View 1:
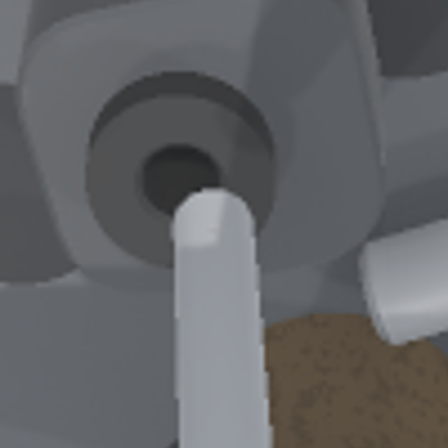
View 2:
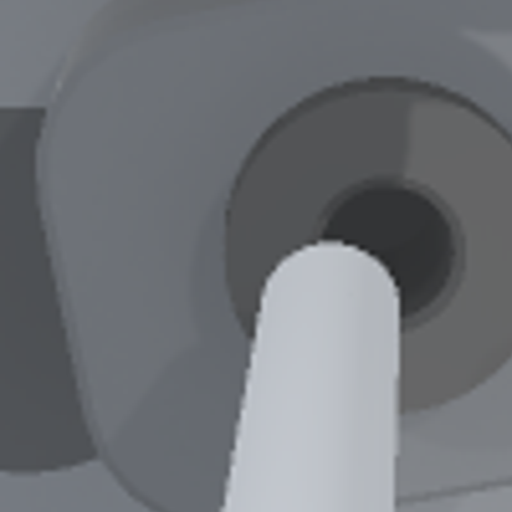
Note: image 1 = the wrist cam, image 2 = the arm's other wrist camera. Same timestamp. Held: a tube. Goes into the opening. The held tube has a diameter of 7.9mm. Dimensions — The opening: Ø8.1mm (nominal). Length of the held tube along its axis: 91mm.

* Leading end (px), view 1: x=213, y=227
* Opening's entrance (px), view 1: x=180, y=185
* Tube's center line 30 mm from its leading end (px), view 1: x=222, y=386
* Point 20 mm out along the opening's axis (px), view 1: x=174, y=291
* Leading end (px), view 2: x=330, y=311
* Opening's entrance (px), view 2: x=387, y=255
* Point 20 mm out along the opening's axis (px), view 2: x=401, y=330
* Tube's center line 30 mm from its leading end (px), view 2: x=312, y=478
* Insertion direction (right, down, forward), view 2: [0.00, -0.35, 0.94]
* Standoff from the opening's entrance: 10.3 mm
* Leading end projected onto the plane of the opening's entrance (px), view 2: x=326, y=274
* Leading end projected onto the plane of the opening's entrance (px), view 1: x=215, y=174
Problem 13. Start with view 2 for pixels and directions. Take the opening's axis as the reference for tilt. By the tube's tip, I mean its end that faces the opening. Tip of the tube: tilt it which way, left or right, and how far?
3° to the left
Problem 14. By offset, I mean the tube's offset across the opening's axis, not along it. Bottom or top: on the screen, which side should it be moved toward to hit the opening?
top
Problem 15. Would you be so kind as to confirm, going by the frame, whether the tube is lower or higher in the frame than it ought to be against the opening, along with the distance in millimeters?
Lower, 1.1 mm
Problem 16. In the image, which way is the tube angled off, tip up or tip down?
Tip up
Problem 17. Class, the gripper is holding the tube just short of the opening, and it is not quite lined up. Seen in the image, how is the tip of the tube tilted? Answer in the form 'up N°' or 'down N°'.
up 3°
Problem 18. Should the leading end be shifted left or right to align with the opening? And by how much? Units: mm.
Right, 3.6 mm
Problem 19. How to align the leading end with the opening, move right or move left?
Right
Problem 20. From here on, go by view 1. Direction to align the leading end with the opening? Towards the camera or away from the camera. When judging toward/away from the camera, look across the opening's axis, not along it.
Away
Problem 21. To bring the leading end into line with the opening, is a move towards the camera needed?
No
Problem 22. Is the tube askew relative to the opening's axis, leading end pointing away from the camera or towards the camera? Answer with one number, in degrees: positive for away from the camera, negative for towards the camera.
3
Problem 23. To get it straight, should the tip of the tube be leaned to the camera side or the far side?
Lean it 3° to the camera side.
